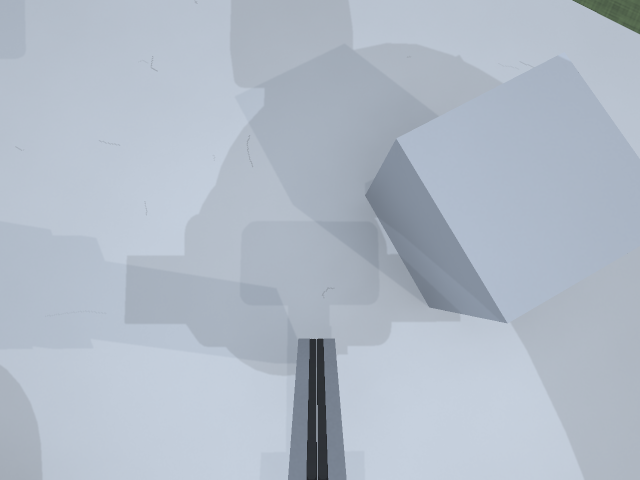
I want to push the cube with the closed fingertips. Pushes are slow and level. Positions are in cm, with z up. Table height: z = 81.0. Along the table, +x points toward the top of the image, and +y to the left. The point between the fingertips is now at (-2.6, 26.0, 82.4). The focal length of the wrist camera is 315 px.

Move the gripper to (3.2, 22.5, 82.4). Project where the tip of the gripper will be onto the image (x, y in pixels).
(418, 190)

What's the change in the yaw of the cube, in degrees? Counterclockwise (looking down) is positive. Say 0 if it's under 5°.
-28

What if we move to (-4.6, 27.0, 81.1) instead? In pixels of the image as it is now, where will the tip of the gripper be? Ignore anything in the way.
(288, 414)
